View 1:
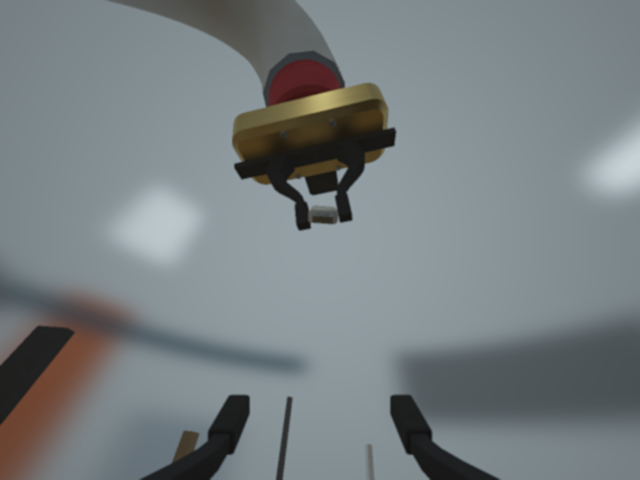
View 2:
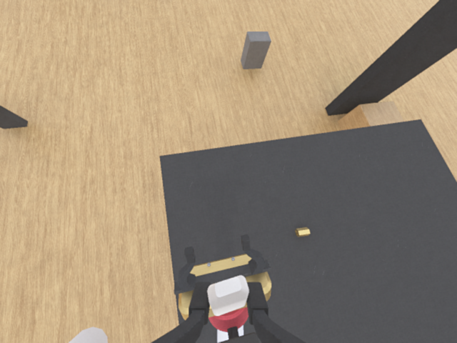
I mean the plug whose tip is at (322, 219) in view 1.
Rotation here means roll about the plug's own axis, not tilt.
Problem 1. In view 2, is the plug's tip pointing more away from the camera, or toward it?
Away
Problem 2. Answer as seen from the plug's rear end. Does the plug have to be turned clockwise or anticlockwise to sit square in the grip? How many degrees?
Clockwise, 15.6°
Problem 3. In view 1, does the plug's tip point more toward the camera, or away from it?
Toward
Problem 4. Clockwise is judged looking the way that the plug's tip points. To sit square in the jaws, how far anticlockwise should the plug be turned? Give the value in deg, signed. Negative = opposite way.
-15.6
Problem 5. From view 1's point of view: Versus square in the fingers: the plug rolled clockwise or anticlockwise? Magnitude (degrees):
Clockwise, 15.6°
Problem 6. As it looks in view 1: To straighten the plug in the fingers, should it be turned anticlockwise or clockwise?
Anticlockwise
